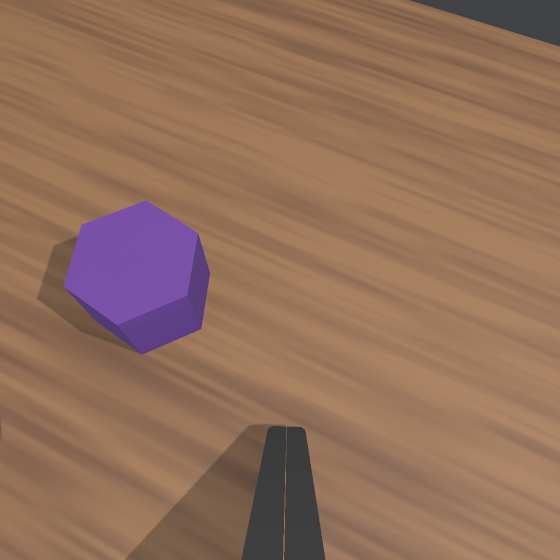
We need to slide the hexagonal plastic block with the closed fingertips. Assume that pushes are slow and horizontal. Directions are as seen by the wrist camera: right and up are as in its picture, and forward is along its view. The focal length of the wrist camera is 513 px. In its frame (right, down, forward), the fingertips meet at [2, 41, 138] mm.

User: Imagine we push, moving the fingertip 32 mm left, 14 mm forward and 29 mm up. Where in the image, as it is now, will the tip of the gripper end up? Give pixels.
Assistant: [176, 320]

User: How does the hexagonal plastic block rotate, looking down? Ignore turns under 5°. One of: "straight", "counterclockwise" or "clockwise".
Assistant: straight

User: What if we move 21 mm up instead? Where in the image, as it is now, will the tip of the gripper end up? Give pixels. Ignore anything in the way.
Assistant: [286, 353]

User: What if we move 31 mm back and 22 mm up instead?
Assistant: [288, 371]
